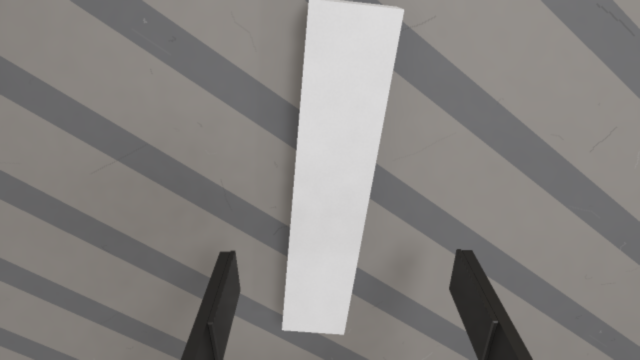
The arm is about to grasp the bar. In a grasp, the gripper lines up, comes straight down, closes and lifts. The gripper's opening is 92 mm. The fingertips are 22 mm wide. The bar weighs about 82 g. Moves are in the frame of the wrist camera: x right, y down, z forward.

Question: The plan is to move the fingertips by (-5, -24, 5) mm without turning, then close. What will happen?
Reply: The fingers miss it, and close on air.

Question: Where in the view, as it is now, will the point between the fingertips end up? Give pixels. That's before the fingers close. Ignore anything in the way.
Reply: (332, 213)

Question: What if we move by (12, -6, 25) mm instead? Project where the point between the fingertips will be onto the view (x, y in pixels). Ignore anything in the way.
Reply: (366, 245)
